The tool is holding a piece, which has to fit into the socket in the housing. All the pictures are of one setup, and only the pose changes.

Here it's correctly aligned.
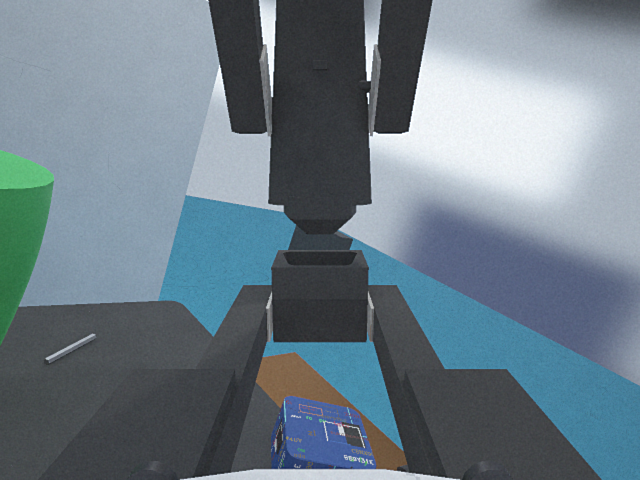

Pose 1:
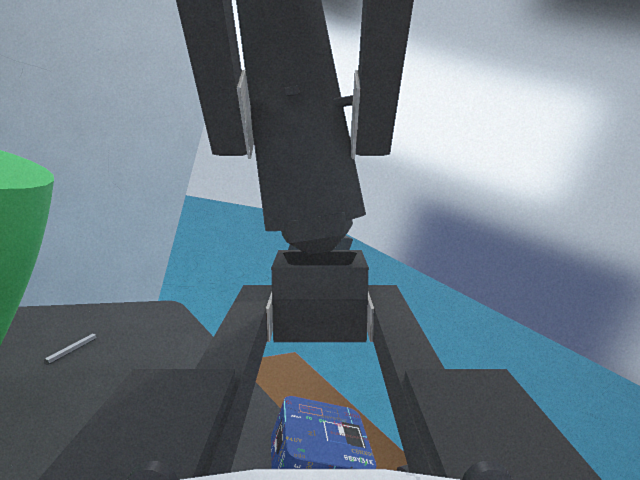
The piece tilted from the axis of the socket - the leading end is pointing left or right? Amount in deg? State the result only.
Right, 9°
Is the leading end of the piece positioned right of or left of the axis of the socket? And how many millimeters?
0 mm
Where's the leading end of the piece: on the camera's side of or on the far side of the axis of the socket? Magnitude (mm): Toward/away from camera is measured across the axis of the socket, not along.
0 mm
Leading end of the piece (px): [320, 249]
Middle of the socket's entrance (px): [320, 258]
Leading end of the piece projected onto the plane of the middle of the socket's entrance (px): [320, 257]
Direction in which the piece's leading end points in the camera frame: [0.16, 0.96, 0.23]
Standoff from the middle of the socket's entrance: 3 mm
